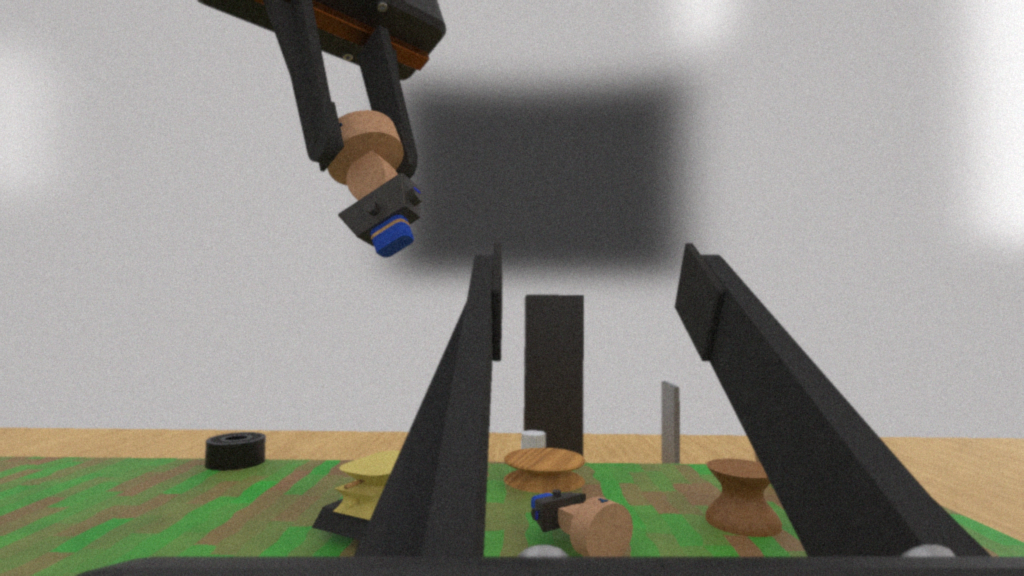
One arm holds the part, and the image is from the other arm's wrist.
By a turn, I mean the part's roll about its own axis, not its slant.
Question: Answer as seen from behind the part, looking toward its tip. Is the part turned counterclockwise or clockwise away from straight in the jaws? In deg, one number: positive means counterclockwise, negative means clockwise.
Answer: +24
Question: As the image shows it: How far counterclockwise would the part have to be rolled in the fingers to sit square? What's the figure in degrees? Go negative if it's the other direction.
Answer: +24
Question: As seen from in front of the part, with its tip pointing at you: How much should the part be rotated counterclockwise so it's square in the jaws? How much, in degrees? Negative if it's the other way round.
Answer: +24
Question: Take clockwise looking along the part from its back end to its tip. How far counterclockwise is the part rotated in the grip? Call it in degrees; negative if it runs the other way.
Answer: +24
